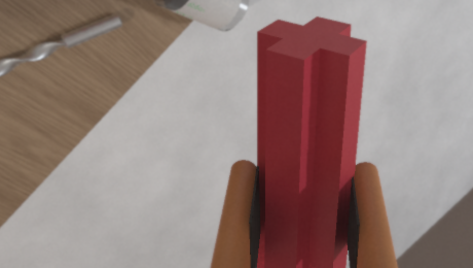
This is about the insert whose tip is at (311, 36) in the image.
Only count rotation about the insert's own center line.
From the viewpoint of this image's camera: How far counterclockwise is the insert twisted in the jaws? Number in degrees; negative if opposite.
-29
